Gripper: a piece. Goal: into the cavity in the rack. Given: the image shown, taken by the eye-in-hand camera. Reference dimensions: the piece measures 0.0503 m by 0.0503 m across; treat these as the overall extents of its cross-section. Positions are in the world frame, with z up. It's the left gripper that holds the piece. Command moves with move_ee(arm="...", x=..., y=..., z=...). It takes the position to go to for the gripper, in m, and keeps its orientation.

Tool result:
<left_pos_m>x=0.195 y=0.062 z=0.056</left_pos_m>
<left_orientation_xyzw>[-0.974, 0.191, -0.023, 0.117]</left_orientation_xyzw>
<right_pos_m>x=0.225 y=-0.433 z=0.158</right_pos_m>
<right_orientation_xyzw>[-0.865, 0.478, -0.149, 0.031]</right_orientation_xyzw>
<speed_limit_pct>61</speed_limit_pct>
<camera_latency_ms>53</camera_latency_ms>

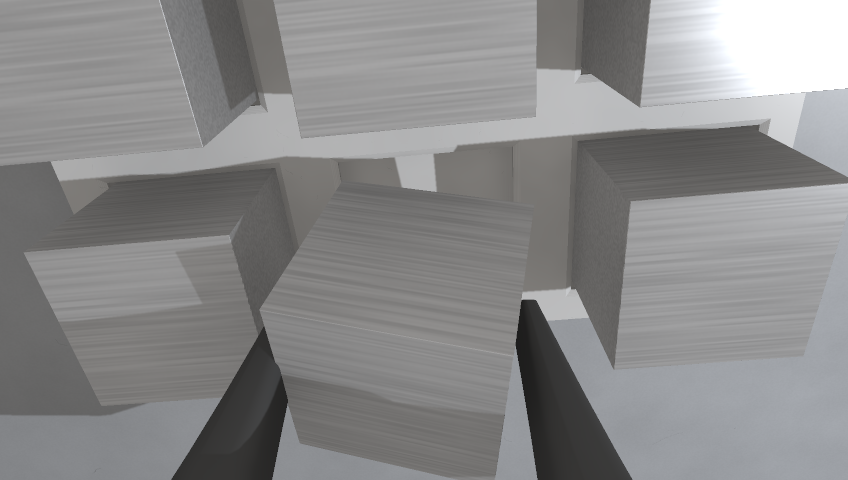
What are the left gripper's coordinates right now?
x=0.195 y=0.062 z=0.056
